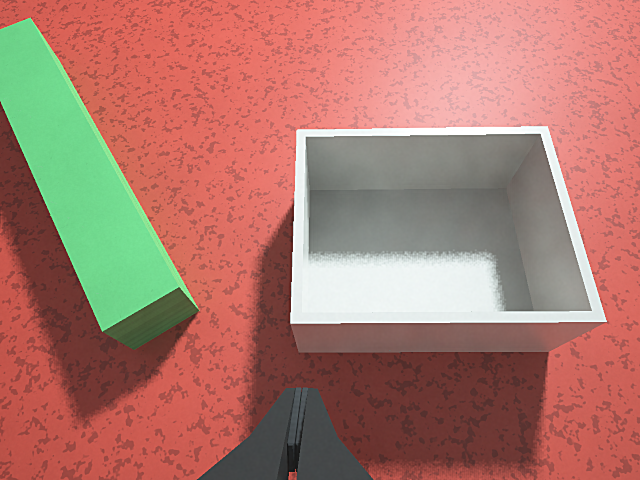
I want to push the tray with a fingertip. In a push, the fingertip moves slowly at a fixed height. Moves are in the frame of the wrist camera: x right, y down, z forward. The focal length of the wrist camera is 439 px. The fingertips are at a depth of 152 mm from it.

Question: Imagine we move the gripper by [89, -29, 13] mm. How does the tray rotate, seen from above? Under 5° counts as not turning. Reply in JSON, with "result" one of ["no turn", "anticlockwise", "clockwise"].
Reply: {"result": "anticlockwise"}

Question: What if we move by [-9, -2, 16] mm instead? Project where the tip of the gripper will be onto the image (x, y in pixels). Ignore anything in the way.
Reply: [281, 378]

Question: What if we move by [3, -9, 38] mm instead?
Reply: [312, 347]

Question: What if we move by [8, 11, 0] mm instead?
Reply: [325, 430]

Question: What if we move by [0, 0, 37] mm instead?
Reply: [305, 367]
